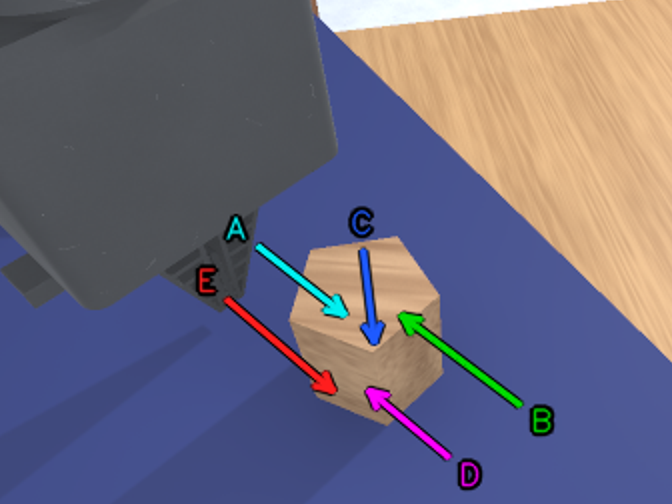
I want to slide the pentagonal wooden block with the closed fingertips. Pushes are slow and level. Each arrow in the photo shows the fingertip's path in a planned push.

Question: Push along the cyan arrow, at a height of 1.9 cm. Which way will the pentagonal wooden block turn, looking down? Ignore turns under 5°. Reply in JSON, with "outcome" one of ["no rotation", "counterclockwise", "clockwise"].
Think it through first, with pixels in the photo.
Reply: The push goes from [258, 246] to [343, 313].
In the photo, it goes mostly right.
The center of mass is at [370, 332]. Projected to the push's height, it's at [371, 336].
The push's line passes through the center of mass.
Pushing right, through the center of mass, slides it with almost no turn.
Answer: {"outcome": "no rotation"}
